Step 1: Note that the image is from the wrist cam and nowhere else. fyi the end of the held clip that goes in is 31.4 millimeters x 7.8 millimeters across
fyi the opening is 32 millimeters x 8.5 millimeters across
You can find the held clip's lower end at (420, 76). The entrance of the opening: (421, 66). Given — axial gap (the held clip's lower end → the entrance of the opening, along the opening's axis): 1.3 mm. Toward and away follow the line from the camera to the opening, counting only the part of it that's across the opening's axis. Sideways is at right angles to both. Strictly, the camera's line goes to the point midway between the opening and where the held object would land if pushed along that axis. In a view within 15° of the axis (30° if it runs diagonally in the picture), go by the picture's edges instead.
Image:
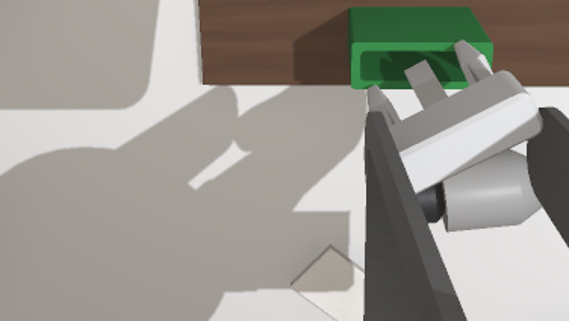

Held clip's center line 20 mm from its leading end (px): (436, 106)
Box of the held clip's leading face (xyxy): [366, 39, 475, 113]
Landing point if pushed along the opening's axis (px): (420, 75)
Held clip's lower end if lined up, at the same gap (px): (421, 67)
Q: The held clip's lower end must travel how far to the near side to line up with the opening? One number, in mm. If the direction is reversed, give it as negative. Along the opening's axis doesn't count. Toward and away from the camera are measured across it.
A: 2
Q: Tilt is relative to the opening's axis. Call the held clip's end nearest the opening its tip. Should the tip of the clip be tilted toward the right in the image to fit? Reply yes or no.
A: yes
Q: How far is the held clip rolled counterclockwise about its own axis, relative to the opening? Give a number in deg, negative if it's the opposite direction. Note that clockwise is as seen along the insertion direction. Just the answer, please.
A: 28.2
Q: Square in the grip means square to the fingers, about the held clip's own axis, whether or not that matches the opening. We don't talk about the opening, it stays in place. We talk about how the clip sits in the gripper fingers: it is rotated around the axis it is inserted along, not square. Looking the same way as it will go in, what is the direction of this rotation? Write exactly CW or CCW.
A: CCW
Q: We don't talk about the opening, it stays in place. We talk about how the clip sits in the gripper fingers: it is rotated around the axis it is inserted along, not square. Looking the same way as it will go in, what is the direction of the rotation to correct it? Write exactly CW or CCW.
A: CW
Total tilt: 4.5 deg
